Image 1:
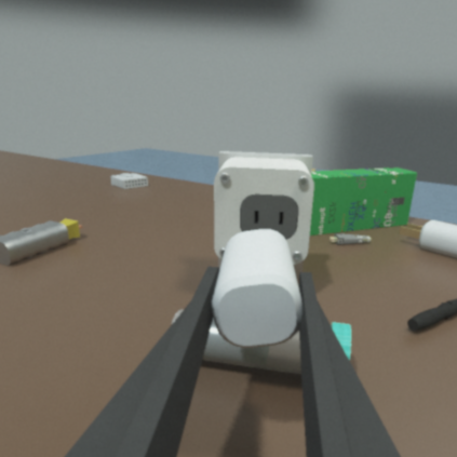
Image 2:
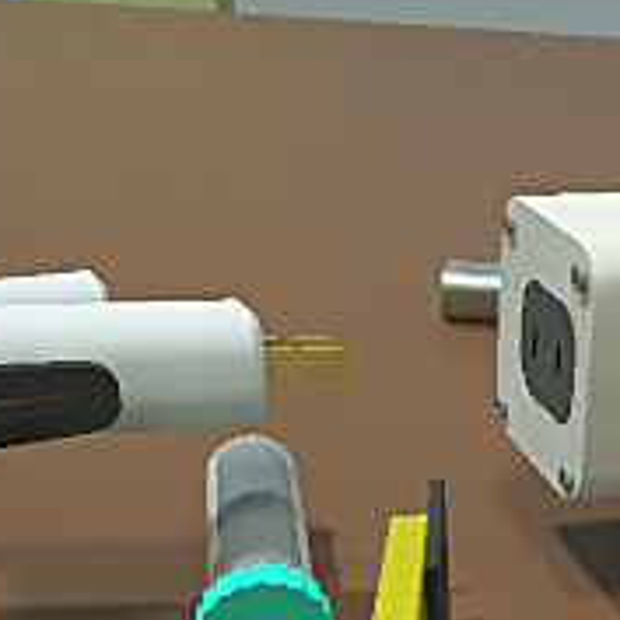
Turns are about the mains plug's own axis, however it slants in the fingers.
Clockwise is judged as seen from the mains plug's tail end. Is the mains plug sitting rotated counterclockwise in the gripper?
Yes
